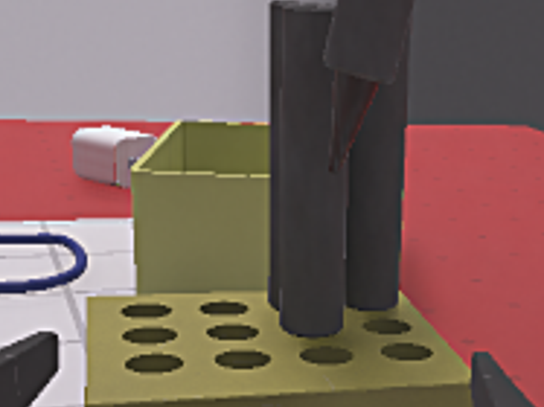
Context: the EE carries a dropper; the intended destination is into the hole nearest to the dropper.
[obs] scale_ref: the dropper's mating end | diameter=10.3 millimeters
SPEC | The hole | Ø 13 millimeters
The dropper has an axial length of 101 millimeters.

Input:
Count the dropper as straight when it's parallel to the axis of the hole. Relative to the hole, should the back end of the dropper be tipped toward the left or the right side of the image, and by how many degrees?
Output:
Toward the left side, 12.3 degrees
